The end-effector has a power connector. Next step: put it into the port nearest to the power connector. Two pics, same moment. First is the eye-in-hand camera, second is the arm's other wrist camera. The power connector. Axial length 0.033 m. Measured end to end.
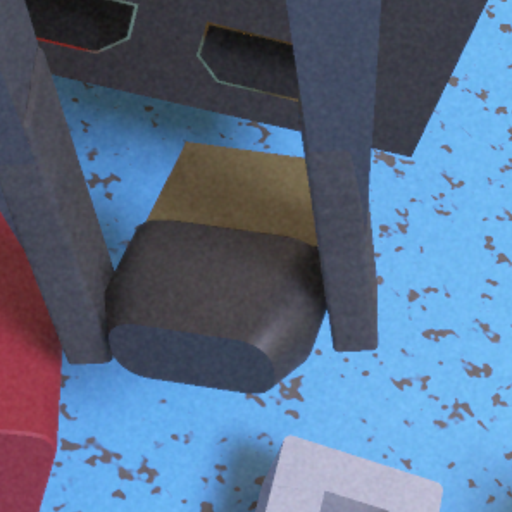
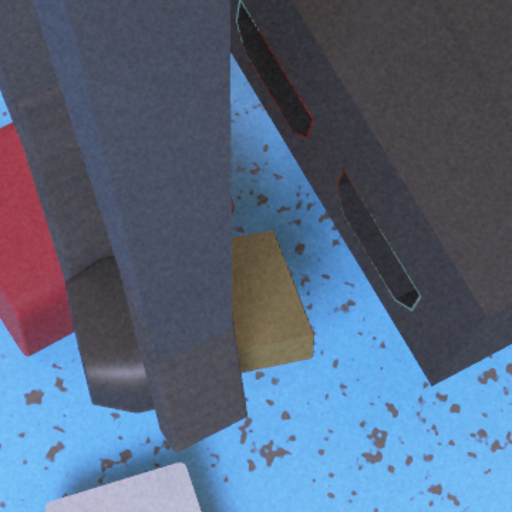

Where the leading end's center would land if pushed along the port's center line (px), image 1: (274, 103)
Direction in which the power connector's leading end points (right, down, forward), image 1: [0.19, -0.74, 0.65]
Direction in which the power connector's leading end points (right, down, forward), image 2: [0.95, -0.20, 0.26]
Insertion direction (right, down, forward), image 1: [-0.06, -0.81, 0.59]
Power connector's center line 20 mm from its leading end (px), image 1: (225, 282)
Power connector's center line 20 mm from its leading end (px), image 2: (166, 325)
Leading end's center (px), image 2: (293, 300)
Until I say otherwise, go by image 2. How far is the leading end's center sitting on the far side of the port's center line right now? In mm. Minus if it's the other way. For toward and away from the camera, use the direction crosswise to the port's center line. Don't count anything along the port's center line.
6.2
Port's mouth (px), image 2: (375, 245)
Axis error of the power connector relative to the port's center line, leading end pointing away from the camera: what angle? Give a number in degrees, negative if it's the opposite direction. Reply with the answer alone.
-5
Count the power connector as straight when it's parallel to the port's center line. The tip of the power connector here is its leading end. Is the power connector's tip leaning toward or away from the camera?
It's leaning toward the camera.
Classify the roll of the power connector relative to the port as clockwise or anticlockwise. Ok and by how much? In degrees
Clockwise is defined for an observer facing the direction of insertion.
Anticlockwise, 22°
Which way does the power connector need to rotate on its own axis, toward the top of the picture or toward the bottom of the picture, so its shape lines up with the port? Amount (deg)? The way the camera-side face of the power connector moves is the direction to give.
Down, 22°
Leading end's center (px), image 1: (271, 177)
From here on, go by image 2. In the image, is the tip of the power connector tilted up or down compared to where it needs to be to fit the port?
down
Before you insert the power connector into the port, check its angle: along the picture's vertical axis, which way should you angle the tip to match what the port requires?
Up
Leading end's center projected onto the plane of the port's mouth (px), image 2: (368, 263)
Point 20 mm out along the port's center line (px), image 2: (262, 298)
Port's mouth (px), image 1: (283, 69)
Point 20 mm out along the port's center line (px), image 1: (279, 177)
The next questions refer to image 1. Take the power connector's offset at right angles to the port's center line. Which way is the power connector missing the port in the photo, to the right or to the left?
It's missing it to the left.
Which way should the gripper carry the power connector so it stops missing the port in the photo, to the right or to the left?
It should carry it to the right.
